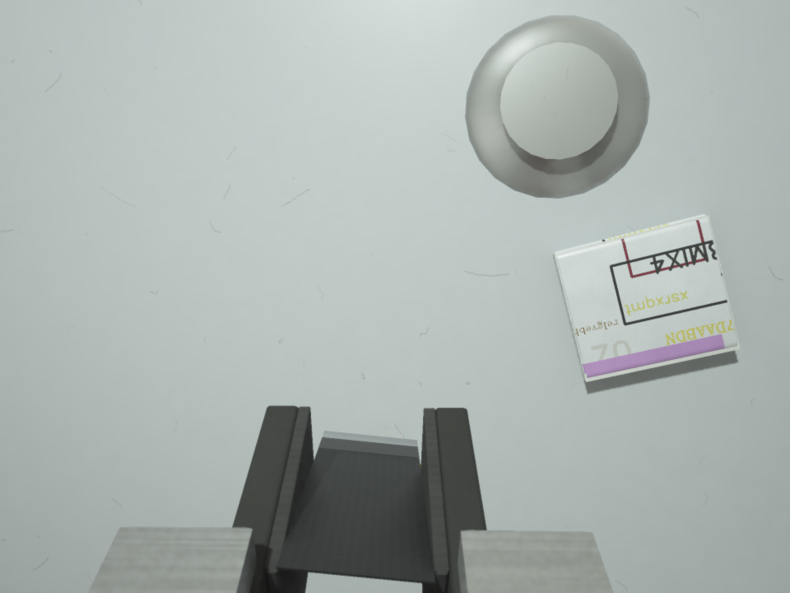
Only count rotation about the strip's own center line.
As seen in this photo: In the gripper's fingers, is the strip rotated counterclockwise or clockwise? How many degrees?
clockwise, 5 degrees

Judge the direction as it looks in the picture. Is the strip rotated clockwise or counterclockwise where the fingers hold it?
clockwise

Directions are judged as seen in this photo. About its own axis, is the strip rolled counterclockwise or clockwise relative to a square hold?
clockwise
